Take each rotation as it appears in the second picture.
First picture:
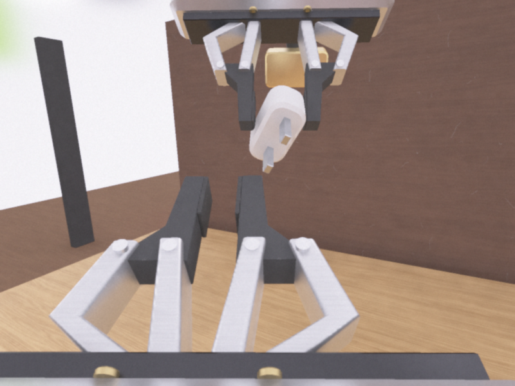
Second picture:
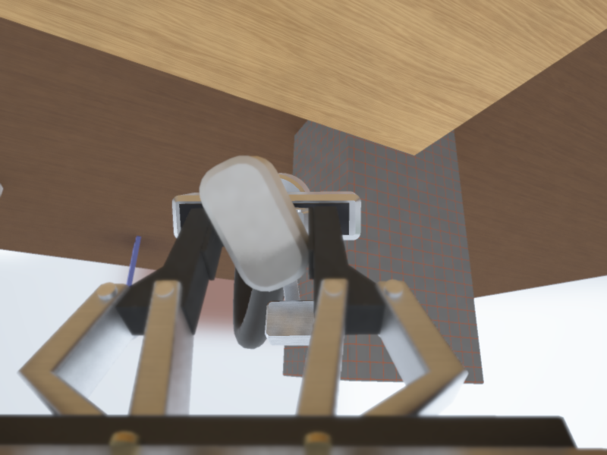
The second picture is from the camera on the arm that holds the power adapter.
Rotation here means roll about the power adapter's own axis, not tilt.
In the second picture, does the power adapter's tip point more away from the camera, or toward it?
away
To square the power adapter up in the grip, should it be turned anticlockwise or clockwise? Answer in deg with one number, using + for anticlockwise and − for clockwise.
-25
